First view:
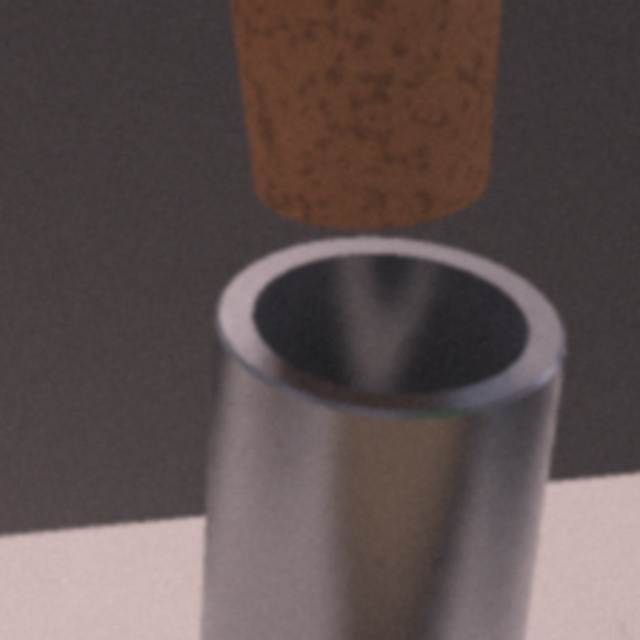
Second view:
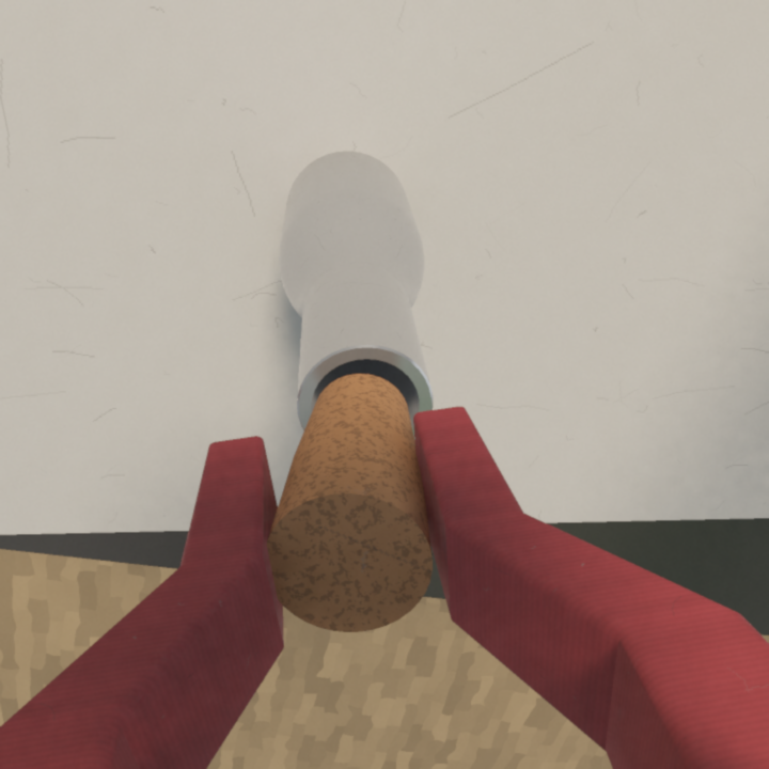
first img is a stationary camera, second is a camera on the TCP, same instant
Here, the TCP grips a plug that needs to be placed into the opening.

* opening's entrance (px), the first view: (391, 321)
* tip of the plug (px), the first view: (371, 180)
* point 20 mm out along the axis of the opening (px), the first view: (414, 72)
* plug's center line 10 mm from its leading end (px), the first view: (367, 48)
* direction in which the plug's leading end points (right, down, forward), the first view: [0.04, 0.78, 0.63]
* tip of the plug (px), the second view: (361, 417)
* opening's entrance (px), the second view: (365, 407)
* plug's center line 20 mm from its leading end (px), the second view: (356, 473)
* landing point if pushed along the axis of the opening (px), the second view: (359, 391)
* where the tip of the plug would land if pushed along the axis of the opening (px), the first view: (361, 298)

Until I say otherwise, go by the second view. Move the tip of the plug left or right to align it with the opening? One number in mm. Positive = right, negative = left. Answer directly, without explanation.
+1.0

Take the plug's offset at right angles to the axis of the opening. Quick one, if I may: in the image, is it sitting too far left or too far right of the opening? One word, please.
left

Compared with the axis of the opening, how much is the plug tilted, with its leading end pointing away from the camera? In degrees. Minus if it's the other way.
+6.0

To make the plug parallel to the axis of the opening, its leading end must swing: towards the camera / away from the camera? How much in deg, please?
6.0 degrees towards

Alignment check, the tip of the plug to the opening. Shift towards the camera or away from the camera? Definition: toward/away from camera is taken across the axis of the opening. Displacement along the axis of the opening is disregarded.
away

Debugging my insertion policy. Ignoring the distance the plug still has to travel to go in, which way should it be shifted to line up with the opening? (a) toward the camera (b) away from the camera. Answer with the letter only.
b

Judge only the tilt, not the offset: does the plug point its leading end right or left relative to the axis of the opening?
right

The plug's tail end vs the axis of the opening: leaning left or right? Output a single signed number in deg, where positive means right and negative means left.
-4.2

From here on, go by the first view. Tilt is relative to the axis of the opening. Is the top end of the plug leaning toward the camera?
No

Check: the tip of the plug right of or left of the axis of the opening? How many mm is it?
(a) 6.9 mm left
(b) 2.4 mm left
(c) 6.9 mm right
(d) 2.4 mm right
b

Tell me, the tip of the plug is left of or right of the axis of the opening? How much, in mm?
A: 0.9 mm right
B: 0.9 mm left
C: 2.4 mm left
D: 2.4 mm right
C

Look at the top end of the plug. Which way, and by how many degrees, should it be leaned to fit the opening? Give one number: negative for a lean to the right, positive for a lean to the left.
-6.3°

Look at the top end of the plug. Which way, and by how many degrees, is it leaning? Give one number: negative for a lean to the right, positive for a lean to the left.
+6.3°
